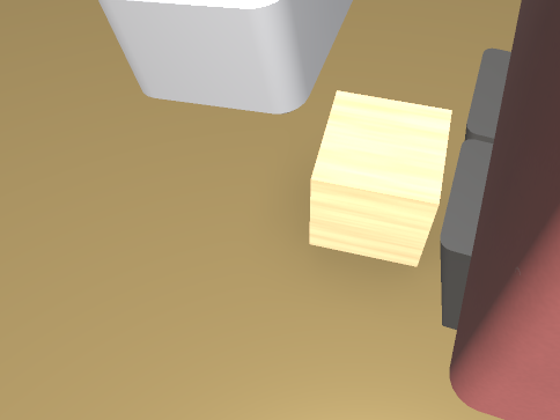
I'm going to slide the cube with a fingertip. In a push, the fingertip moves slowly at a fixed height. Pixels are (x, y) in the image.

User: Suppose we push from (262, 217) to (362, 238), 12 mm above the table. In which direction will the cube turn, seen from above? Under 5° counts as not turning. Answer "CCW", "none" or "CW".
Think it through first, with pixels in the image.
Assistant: In the image, it goes mostly right.
The center of mass is at (377, 180). Projected to the push's height, it's at (374, 199).
The push's line passes below the center of mass.
Pushing right, below the center of mass, turns it counterclockwise.
Answer: CCW
